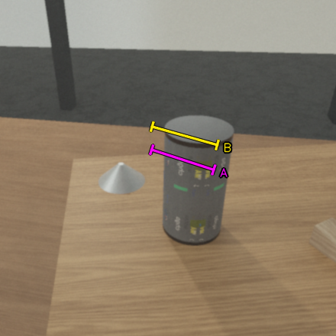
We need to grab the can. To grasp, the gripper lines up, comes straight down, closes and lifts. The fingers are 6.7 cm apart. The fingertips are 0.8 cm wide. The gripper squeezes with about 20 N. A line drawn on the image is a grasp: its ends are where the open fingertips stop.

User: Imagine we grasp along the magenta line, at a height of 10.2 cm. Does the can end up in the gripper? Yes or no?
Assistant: No
